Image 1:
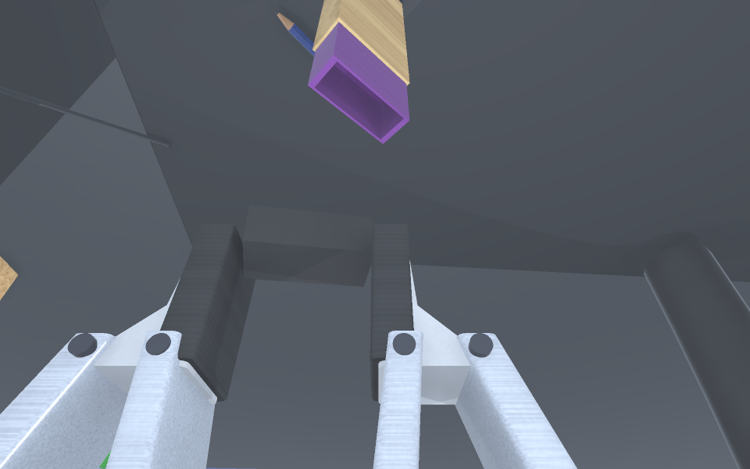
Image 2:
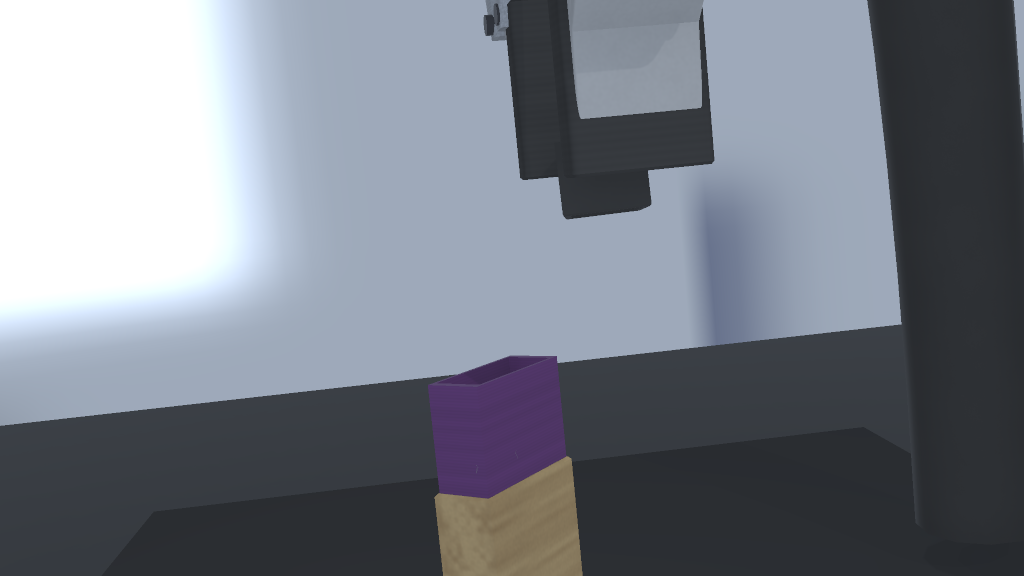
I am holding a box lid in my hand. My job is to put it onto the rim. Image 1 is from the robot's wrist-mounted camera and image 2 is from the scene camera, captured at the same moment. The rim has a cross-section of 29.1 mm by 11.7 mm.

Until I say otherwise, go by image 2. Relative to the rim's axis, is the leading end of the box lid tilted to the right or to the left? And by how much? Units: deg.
right, 1 degree

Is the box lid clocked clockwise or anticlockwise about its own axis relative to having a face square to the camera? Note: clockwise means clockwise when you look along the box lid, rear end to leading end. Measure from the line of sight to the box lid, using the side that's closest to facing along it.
anticlockwise

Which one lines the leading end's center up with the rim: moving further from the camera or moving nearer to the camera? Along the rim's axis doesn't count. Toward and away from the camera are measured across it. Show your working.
Image 2: leading end at (605, 213), rim at (494, 370)
Image 1: leading end at (310, 229), rim at (360, 103)
Let g be the gap along the axis, d the offset away from image 2's camera, and s the offset to the right in image 2
s ≈ 24.3 mm
In image 2 it looks 27.3 mm out along the axis: 0.98 g + 0.18 d - 0.01 s = 27.3
In image 1 it looks -12.3 mm across the axis (right is positive): 0.99 d - 0.1 s = -12.3
Solving: g = 29.9 mm, d = -10.0 mm
So: further

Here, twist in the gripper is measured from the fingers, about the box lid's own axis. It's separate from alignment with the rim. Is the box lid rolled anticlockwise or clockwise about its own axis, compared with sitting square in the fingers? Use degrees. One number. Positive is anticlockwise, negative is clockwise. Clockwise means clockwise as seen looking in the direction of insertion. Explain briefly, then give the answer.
Across its leading end, its midline runs from (564, 218) to (646, 208)
Square in the fingers, that would run from (565, 218) to (644, 208)
So it's rolled about 13° clockwise
So: -13

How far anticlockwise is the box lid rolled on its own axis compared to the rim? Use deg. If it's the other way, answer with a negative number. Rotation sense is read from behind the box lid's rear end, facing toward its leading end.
30

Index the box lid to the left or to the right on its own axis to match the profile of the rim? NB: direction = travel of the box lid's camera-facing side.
left

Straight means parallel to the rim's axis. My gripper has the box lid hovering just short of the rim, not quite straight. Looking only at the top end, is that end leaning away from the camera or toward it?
Away from the camera.

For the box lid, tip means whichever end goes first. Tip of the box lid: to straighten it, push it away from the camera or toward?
Away
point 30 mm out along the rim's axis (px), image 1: (356, 169)
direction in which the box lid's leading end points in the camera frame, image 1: [-0.07, -0.74, 0.66]
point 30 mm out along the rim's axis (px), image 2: (479, 222)
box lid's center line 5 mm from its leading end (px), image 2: (601, 186)
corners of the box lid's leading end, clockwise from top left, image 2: (562, 216), (651, 205), (640, 210), (565, 219)
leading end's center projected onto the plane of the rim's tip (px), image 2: (618, 367)
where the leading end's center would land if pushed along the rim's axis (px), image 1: (320, 163)
